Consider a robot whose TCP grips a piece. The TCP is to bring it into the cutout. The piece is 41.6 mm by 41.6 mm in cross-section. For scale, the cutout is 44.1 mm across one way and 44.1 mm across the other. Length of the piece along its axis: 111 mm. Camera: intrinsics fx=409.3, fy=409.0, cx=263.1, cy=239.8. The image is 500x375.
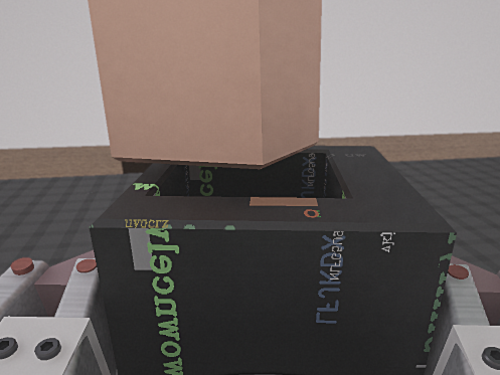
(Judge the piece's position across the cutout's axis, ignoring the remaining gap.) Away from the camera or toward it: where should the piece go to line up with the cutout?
Toward it

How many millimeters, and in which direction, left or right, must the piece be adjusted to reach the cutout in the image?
7.8 mm, right

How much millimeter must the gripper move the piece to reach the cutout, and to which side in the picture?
7.8 mm to the right

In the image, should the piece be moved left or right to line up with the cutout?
Right

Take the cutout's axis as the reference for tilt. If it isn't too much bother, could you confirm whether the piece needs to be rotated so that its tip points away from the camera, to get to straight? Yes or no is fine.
Yes

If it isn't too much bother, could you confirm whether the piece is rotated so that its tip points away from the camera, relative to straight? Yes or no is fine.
No
